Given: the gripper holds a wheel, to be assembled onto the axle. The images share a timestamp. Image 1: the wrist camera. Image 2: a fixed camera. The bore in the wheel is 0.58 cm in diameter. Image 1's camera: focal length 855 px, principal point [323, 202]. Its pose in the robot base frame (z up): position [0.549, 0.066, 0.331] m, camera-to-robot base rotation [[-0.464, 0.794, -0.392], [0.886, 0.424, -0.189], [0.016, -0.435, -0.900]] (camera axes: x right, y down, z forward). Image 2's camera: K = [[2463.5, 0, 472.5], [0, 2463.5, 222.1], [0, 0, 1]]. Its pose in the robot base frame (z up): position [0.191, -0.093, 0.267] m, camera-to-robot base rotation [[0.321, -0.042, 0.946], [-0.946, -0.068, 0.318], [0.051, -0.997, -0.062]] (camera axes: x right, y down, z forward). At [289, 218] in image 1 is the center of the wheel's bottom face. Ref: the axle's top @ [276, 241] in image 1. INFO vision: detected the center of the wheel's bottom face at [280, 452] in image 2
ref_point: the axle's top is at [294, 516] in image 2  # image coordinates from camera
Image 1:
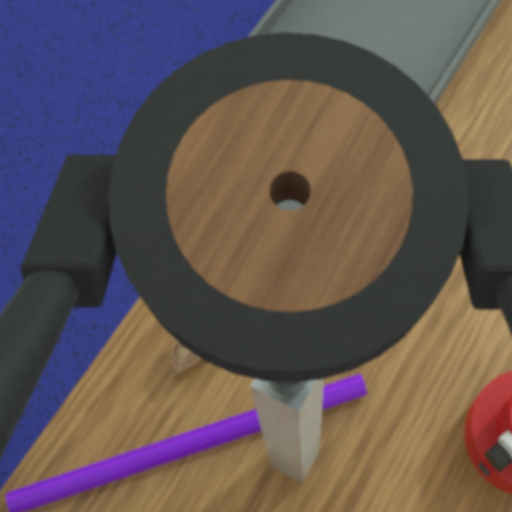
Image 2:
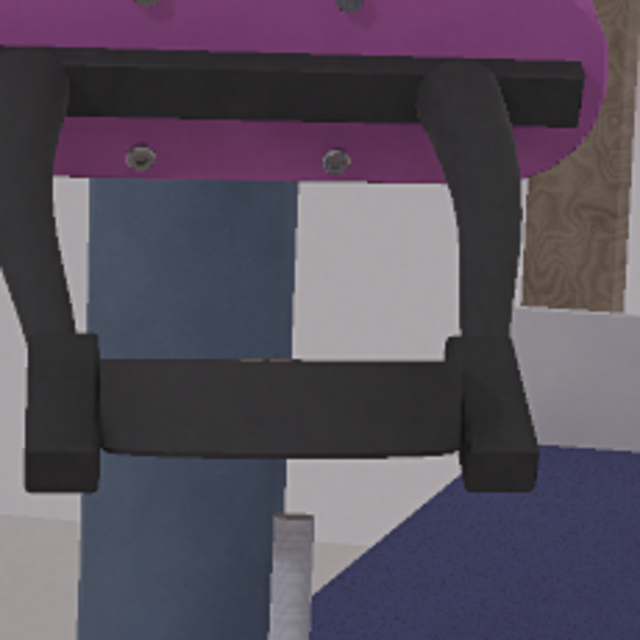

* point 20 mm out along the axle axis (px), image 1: [271, 185]
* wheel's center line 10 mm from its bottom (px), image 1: [290, 197]
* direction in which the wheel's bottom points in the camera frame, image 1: [-0.04, 0.32, 0.95]
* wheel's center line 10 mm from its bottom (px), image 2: [281, 379]
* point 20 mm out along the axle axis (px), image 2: [301, 373]
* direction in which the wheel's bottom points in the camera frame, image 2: [-0.01, 1.00, -0.05]
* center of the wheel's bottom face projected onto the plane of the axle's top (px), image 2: [277, 516]
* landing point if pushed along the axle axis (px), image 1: [290, 241]
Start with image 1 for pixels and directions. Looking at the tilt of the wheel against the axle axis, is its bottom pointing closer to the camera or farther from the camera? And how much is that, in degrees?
farther, 7°
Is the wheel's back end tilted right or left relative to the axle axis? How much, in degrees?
right, 1°
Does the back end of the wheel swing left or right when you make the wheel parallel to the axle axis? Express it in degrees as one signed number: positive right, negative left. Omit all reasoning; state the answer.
-1
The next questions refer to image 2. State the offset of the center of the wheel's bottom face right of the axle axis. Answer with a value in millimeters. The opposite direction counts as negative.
-2.4
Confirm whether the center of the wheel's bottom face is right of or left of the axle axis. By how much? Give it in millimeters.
left, 2.4 mm
